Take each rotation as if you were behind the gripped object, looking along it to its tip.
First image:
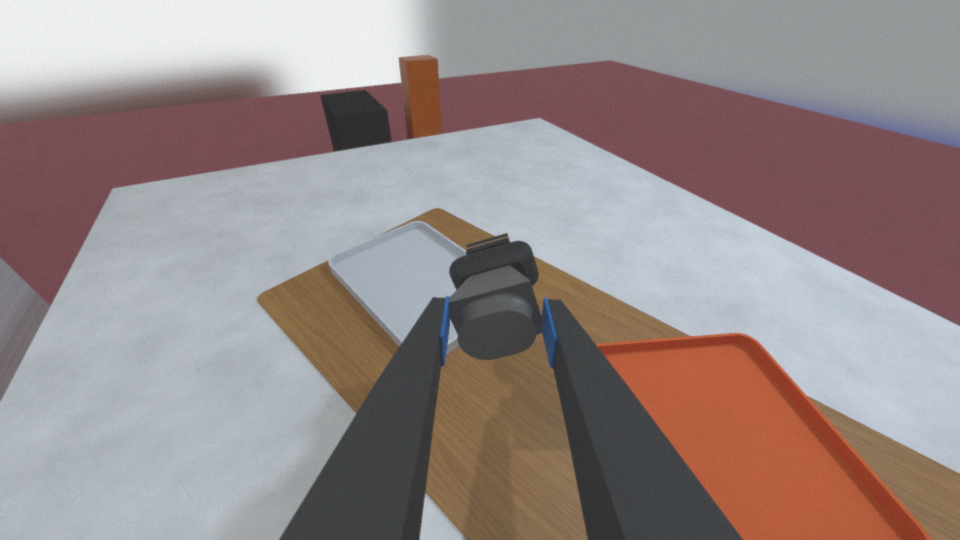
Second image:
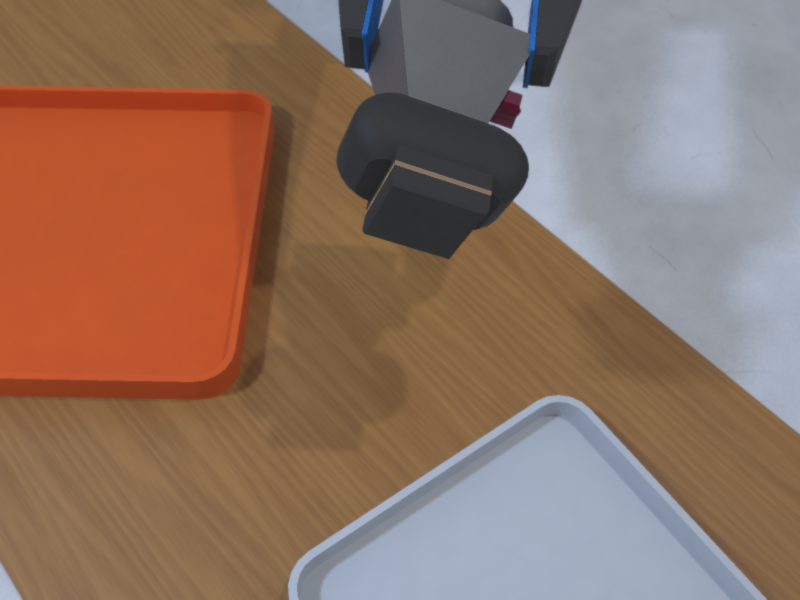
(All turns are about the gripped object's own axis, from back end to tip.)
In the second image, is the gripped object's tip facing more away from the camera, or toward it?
Toward
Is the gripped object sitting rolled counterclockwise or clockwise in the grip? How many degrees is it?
Counterclockwise, 19°
